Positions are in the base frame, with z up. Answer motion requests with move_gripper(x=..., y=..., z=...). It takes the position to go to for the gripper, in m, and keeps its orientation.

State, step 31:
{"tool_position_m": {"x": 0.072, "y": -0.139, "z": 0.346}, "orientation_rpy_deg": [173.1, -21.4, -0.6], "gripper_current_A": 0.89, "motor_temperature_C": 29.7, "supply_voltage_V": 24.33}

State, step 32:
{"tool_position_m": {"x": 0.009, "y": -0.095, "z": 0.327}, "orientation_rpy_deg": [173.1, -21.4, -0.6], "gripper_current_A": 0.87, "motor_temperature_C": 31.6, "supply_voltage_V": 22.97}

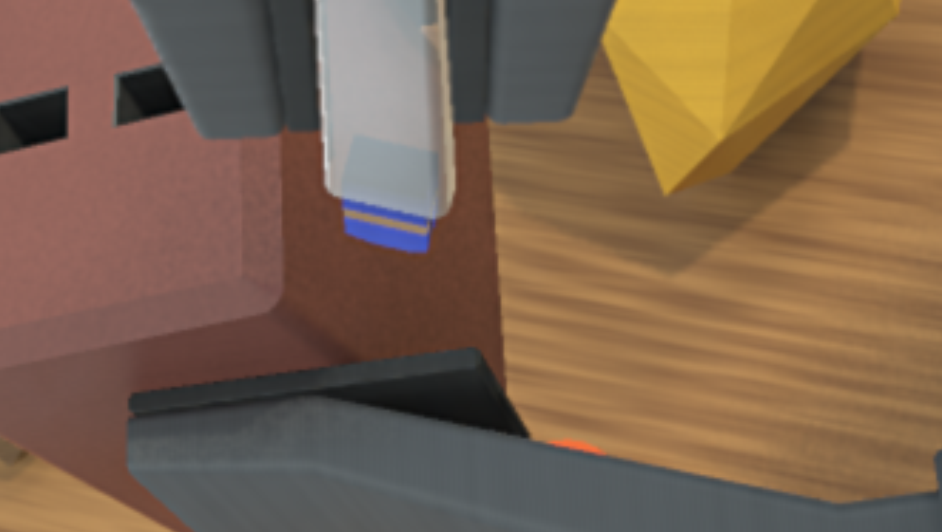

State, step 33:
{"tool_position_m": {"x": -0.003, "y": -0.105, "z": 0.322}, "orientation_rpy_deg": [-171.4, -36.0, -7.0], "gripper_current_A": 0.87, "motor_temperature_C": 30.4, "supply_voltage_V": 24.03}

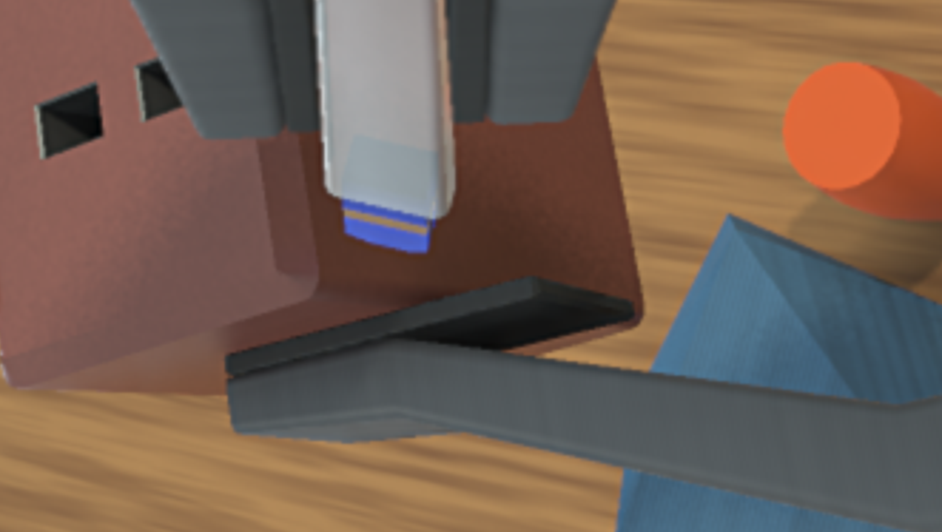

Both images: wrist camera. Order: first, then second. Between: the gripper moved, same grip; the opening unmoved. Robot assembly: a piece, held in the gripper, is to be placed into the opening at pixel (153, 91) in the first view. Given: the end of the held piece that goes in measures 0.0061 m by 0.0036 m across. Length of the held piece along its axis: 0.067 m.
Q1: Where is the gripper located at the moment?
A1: {"x": -0.003, "y": -0.105, "z": 0.322}
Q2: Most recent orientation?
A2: [-171.4, -36.0, -7.0]
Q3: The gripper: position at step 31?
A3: {"x": 0.072, "y": -0.139, "z": 0.346}
